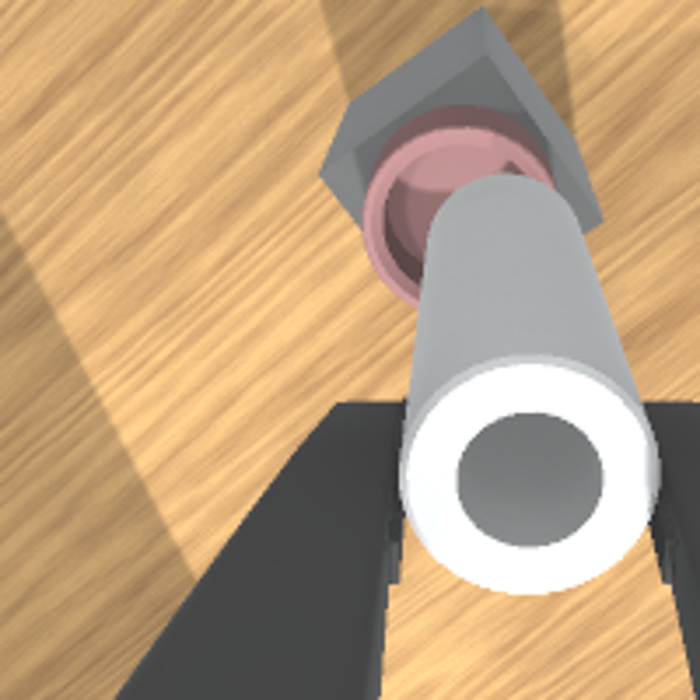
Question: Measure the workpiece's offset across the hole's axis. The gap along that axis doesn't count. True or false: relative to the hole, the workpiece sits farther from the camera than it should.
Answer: False

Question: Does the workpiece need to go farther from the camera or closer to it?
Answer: Farther from the camera, by 3.1 mm.

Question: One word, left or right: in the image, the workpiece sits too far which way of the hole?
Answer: right

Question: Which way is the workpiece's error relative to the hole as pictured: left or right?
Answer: Right

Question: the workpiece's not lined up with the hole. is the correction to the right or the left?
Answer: to the left

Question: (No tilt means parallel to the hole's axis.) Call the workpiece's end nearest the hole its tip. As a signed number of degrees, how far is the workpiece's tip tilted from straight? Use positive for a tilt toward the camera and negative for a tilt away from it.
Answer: -3.1°

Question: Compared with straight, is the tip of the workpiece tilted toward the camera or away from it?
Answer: The tip is tilted 3.1° away from the camera.
